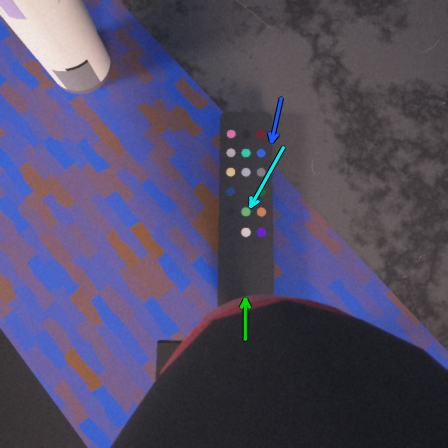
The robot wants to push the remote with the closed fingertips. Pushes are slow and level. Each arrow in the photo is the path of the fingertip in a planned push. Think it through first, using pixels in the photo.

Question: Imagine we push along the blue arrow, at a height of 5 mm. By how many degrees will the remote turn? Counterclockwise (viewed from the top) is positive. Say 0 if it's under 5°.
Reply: Center of mass: (245, 209)
Path: (281, 98) to (271, 141)
Looking along the push, its line passes 9 mm left of the center of mass.
The fingertip meets that side 69° from head-on, so it slides along it, and the force ends up near the center of mass.
Answer: 0
